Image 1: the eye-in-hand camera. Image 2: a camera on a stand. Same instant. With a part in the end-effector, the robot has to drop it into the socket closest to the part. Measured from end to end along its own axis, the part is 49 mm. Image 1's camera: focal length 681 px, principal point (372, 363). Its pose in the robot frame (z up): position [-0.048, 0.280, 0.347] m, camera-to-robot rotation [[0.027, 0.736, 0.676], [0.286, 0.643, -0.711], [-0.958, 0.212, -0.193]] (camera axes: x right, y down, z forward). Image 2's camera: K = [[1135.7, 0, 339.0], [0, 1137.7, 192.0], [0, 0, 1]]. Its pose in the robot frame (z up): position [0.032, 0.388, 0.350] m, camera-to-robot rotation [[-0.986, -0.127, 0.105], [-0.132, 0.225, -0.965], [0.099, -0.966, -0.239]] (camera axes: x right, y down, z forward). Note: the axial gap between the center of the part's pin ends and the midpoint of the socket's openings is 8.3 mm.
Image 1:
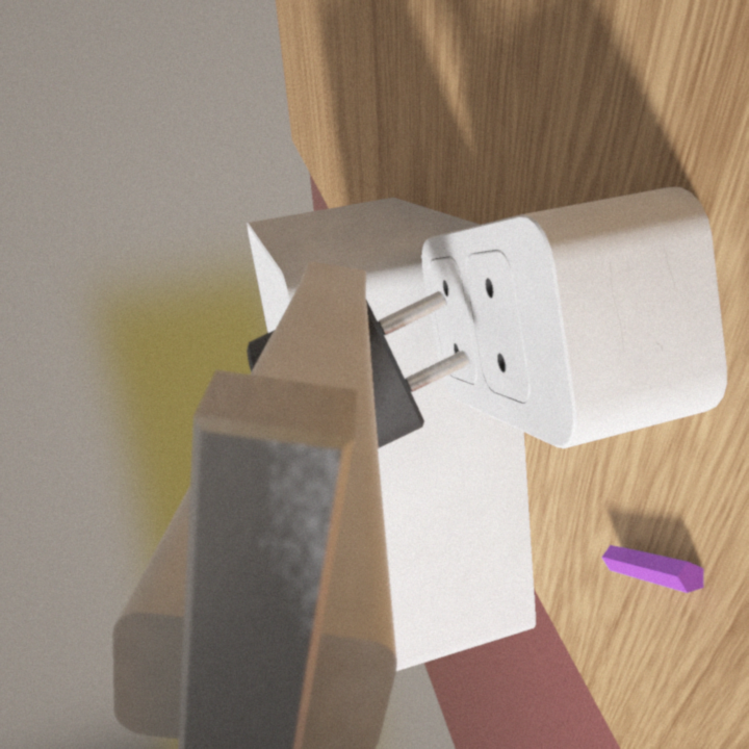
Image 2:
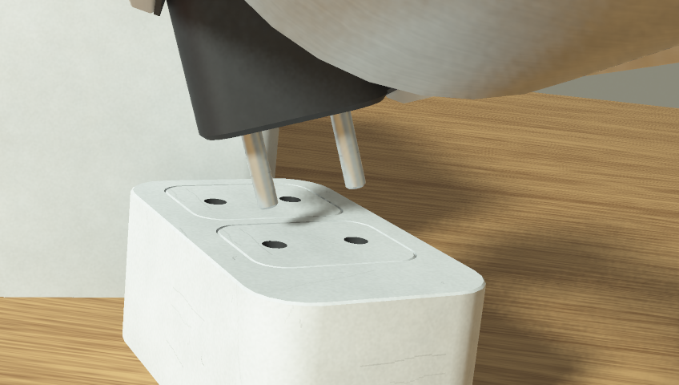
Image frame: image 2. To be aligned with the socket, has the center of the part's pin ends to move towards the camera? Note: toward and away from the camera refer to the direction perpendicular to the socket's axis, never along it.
yes
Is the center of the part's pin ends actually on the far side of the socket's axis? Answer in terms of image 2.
yes
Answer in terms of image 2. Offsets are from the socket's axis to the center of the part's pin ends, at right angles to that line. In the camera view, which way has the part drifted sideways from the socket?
To the left
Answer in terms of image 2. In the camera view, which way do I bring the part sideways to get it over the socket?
To the right
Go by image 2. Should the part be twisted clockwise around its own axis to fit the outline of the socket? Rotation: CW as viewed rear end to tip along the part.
no
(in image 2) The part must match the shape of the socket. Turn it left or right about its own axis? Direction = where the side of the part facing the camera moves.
right
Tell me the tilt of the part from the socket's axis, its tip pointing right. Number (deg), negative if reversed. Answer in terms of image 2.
18
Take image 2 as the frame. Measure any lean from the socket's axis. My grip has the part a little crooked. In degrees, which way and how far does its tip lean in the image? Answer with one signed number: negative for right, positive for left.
-18°
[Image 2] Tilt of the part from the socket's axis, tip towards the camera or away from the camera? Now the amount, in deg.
2 deg towards
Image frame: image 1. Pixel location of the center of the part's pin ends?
(456, 328)
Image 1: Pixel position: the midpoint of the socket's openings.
(495, 325)
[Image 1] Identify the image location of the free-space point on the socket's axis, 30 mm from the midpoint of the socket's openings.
(380, 351)
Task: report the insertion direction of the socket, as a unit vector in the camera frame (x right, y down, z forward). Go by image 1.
[0.96, -0.21, 0.19]
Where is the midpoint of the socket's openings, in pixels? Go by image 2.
(316, 242)
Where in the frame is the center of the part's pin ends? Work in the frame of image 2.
(312, 197)
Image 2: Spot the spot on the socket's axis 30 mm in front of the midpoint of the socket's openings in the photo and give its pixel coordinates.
(329, 100)
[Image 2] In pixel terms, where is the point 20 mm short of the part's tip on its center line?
(291, 104)
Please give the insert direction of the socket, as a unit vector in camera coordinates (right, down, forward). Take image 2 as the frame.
[-0.10, 0.97, 0.24]
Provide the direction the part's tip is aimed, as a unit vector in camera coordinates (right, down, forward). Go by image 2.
[0.21, 0.96, 0.20]
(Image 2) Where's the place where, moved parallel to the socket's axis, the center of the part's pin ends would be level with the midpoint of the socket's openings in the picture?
(308, 235)
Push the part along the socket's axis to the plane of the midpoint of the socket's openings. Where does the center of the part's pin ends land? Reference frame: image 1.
(486, 321)
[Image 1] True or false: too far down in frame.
False
